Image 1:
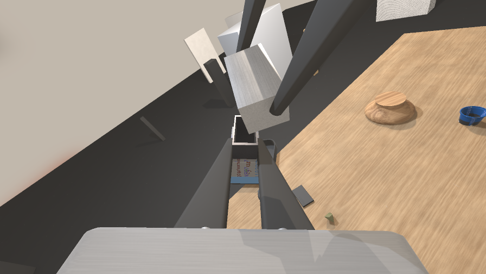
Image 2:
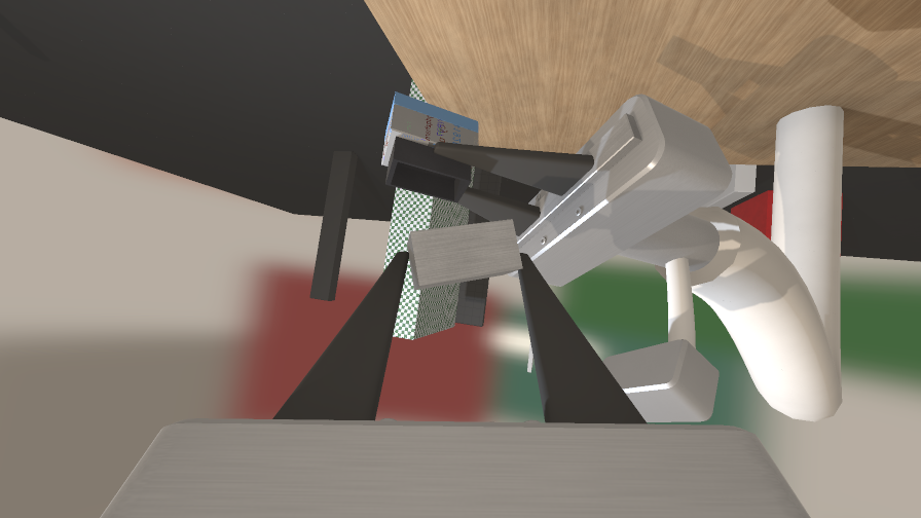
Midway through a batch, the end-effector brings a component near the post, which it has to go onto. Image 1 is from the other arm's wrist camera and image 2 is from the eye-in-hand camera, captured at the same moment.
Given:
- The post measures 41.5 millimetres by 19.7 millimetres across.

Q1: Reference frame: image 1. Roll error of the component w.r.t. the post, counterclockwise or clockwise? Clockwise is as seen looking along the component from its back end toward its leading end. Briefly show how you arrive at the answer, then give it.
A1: Across its leading end, its midline runs from (241, 107) to (276, 94)
Matched to the post, that would run from (240, 104) to (277, 96)
So it's rolled about 11° counterclockwise
So: counterclockwise

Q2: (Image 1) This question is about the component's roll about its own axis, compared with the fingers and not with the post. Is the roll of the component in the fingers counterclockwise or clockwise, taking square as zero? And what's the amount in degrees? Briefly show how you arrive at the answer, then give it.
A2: Across its leading end, its midline runs from (241, 107) to (276, 94)
Square in the fingers, that would run from (242, 110) to (274, 91)
So it's rolled about 13° clockwise
So: 13° clockwise

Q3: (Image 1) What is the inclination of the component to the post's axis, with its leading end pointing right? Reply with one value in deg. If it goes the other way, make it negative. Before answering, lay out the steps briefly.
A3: Leading end at (258, 100)
20 mm back along its center line: (252, 76)
If it were straight, that would be at (260, 69)
The difference has a component of 8.5 px left
At about 1.74 px/mm, that's 8.5 / 1.74 = 4.9 mm
Its back end leans asin(4.9 / 20) = 14° that way, so its leading end points right
So: 14

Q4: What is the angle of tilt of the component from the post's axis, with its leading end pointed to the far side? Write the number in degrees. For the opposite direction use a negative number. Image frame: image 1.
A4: 18

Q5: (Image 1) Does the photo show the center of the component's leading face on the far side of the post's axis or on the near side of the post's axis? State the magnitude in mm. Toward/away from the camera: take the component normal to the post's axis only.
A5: 12.9 mm to the near side

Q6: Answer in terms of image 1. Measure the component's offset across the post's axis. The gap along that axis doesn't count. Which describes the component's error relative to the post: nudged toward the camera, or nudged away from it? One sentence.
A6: It's nudged toward the camera.
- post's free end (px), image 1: (245, 128)
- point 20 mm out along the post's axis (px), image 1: (245, 107)
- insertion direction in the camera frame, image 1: [0.00, 0.76, 0.65]
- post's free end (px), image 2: (428, 182)
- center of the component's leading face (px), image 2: (457, 231)
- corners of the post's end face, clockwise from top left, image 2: (393, 158), (471, 181), (457, 203), (385, 184)
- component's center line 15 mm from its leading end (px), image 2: (463, 262)
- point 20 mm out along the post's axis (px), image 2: (426, 213)
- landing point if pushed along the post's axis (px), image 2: (457, 178)
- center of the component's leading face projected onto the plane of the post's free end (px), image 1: (256, 138)
